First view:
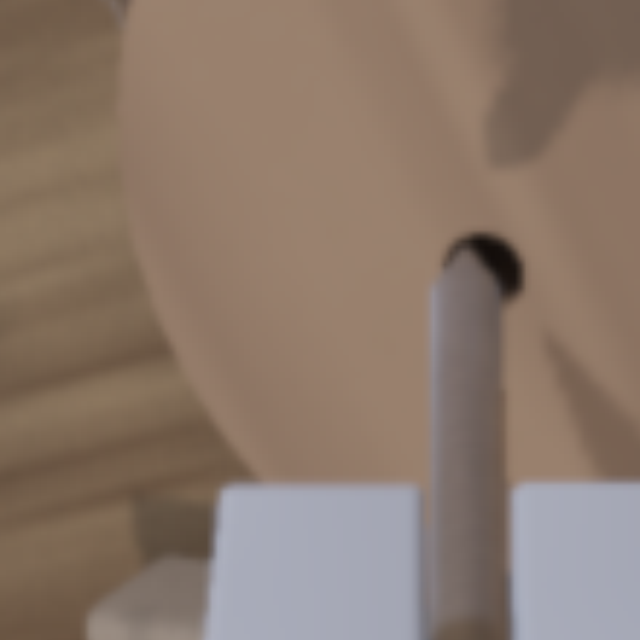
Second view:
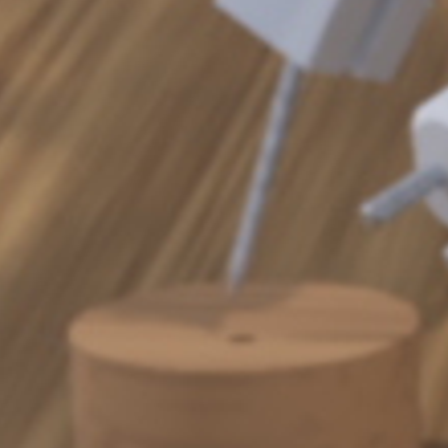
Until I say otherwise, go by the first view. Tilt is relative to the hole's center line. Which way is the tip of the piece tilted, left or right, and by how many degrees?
Left, 11.2 degrees

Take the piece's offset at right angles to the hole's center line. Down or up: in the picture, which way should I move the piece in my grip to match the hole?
down

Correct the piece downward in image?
Yes

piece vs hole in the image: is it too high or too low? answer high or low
high

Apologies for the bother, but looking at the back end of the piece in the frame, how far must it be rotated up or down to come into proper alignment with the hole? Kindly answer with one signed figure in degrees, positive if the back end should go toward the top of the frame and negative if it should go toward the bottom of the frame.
+12.7°
